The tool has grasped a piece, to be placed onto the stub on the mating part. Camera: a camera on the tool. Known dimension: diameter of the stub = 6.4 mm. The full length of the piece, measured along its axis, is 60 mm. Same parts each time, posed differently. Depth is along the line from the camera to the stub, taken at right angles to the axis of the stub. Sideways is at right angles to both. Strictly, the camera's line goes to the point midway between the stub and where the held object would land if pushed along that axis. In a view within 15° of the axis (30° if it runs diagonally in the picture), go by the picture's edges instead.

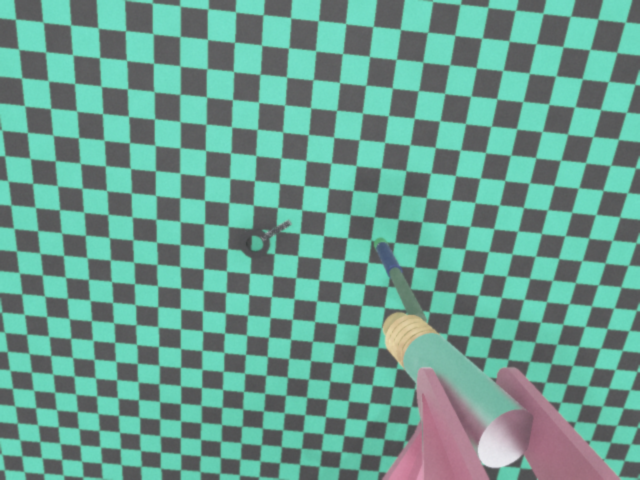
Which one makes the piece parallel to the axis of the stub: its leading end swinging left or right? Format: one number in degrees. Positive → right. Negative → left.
15
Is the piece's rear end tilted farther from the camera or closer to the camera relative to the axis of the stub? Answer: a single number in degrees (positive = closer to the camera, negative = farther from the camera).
-8
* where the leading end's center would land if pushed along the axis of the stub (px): (394, 320)
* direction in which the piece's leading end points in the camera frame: [-0.28, -0.27, 0.92]

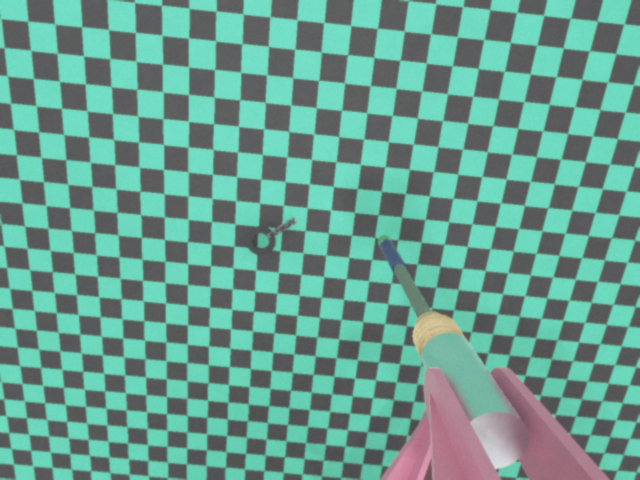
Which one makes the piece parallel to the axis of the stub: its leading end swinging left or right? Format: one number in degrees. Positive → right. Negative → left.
0
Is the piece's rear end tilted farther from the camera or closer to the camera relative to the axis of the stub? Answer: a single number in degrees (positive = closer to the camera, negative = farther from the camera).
0
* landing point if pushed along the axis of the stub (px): (424, 315)
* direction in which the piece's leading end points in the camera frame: [0.01, -0.27, 0.96]

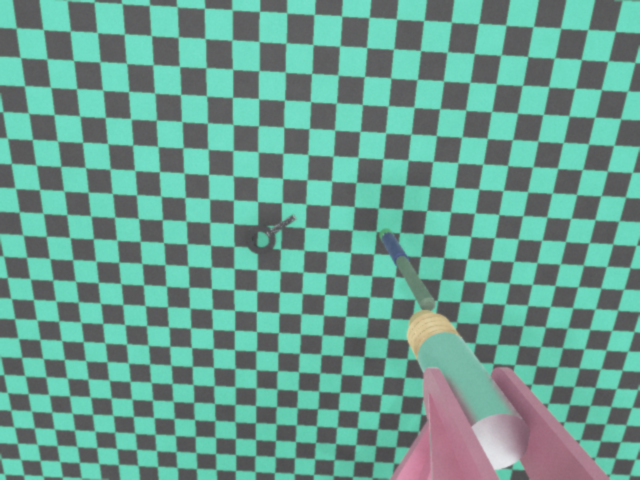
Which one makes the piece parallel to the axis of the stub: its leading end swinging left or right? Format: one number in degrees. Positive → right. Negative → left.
2
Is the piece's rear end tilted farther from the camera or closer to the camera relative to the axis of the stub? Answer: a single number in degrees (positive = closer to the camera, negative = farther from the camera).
-3
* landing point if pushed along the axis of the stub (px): (420, 317)
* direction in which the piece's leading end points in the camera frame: [-0.05, -0.29, 0.96]

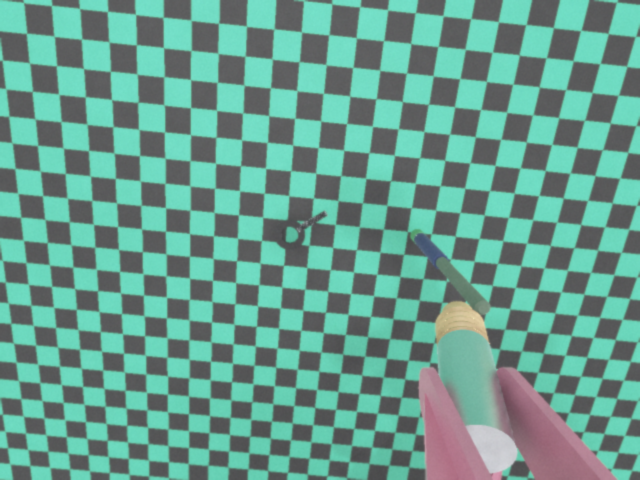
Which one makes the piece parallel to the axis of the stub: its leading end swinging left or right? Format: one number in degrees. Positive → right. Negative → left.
-15
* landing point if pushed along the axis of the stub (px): (455, 311)
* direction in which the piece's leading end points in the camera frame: [0.22, -0.40, 0.89]

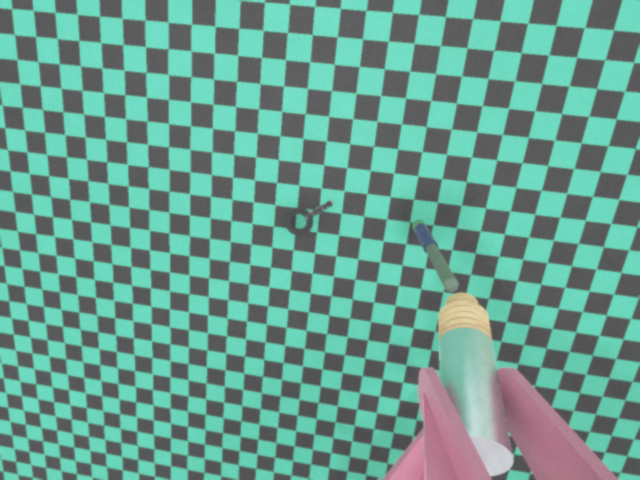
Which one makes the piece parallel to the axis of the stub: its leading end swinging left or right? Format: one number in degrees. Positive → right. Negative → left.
-14
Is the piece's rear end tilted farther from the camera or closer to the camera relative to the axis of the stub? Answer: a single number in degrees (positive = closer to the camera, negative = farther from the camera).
-10
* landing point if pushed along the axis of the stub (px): (451, 286)
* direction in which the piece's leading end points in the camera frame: [0.24, -0.52, 0.82]

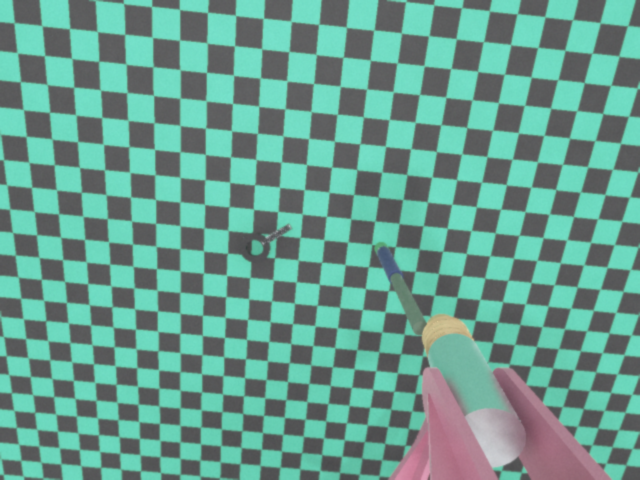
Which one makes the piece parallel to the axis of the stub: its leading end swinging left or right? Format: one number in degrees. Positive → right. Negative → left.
-4
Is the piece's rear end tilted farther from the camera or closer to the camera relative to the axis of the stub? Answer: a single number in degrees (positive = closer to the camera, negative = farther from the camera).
4
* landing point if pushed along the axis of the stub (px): (440, 326)
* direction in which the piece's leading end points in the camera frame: [0.11, -0.24, 0.97]
